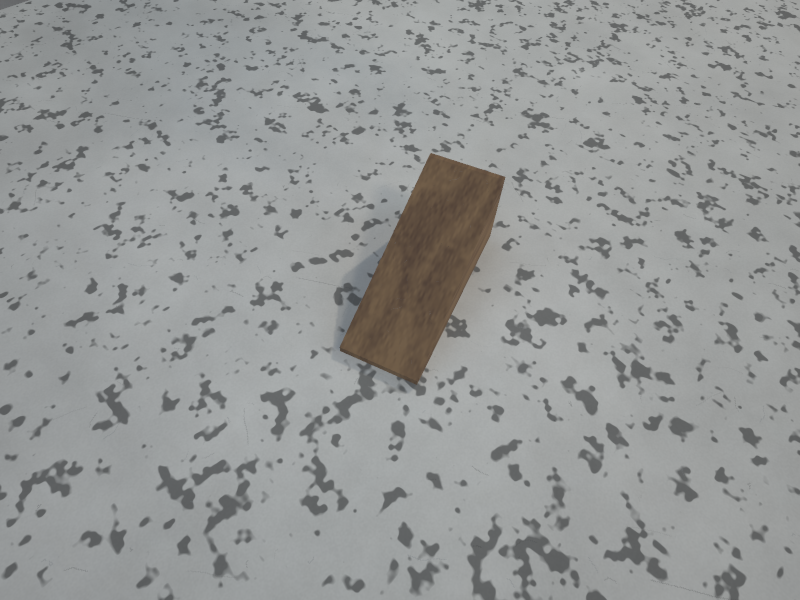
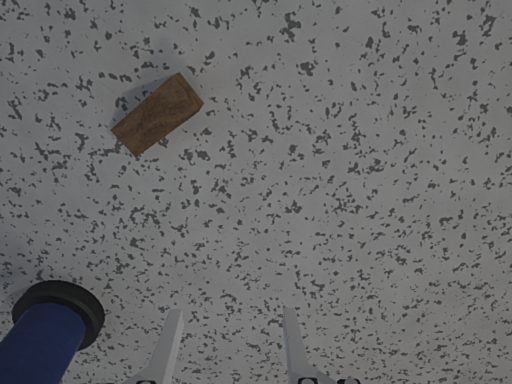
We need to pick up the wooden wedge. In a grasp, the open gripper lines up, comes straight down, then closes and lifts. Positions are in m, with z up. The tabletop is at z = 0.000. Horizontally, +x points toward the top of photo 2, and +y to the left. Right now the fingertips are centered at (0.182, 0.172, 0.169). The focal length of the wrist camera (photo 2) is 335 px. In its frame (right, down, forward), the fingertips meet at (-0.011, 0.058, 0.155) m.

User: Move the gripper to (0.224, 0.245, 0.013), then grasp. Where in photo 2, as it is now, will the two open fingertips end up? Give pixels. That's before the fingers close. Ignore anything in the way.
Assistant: (123, 135) and (179, 134)

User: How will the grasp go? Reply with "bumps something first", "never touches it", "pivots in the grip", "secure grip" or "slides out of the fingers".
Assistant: slides out of the fingers

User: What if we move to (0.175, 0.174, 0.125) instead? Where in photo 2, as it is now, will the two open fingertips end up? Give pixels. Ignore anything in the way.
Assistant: (195, 268) and (273, 267)

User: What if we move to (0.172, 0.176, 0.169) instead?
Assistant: (177, 332) and (274, 331)
